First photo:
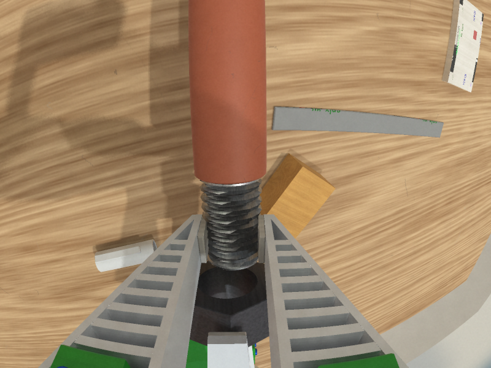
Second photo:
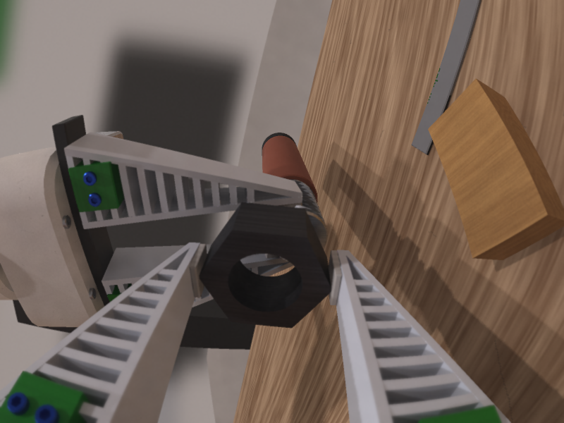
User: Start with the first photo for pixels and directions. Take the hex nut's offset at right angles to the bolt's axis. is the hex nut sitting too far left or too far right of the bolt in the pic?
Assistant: too far left

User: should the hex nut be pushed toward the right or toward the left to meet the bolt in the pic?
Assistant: toward the right

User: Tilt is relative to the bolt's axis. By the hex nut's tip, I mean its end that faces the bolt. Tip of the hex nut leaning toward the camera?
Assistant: No

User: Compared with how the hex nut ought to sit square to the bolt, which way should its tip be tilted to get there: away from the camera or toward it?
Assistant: Toward it

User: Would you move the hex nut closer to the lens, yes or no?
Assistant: No

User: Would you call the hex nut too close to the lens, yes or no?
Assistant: Yes

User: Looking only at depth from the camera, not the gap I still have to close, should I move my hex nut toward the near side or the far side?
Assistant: Toward the far side.
